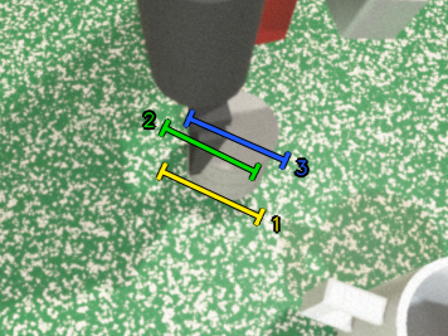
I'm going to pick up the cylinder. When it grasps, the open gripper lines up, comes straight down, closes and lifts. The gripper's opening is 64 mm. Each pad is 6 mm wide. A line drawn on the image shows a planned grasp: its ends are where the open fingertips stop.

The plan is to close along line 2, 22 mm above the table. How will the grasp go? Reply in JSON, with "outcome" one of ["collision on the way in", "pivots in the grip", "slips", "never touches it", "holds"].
{"outcome": "collision on the way in"}
